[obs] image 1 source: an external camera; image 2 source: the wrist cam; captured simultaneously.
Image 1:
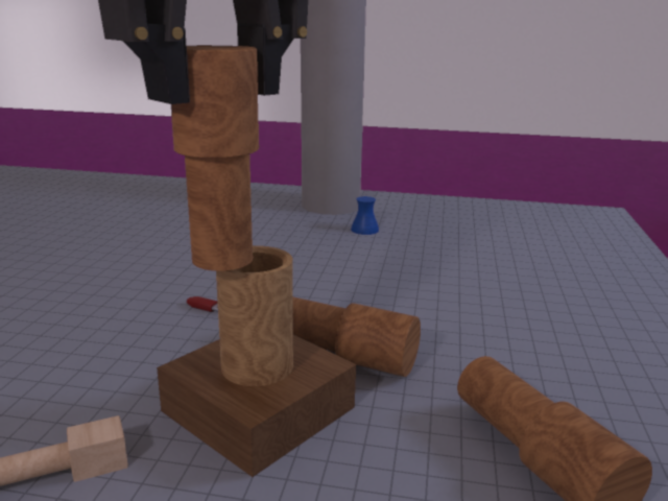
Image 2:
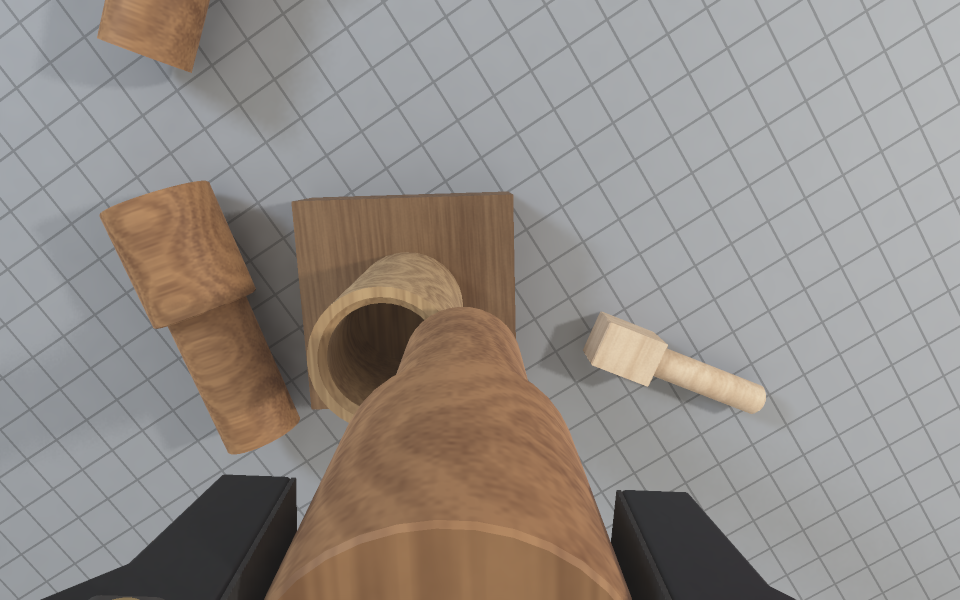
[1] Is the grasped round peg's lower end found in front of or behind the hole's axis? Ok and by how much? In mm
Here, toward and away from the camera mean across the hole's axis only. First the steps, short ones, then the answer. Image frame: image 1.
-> Image 1: tip at (222, 259), hole at (254, 259)
Image 2: tip at (462, 364), hole at (383, 361)
Let g be the gap along the axis, d the offset away from image 1's camera, and s the offset to the right in image 1
s ≈ -15.8 mm
In image 1 it looks 0.7 mm out along the axis: 0.93 g + 0.38 d + 0.01 s = 0.7
In image 2 it looks -7.3 mm out along the axis: 0.34 g + 0.92 d - 0.2 s = -7.3
Solving: g = 6.6 mm, d = -13.8 mm
Answer: 13.8 mm in front
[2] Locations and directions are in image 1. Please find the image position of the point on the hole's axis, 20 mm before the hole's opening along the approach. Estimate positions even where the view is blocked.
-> (253, 223)
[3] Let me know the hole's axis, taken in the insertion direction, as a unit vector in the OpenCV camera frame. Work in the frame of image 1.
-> [-0.02, 0.93, 0.36]
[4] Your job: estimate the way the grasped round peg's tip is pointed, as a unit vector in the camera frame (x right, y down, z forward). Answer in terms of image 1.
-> [-0.02, 0.93, 0.36]
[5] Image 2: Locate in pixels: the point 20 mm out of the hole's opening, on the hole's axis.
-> (370, 388)
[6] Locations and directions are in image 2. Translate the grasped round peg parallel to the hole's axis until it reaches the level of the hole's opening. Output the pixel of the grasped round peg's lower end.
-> (463, 356)
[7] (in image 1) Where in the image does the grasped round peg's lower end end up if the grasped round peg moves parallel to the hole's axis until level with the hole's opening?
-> (223, 271)
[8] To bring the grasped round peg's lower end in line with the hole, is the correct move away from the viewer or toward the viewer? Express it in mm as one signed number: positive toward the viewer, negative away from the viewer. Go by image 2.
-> -6.6
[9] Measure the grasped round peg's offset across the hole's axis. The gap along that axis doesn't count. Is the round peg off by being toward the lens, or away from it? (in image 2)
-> Toward the lens, 6.6 mm.
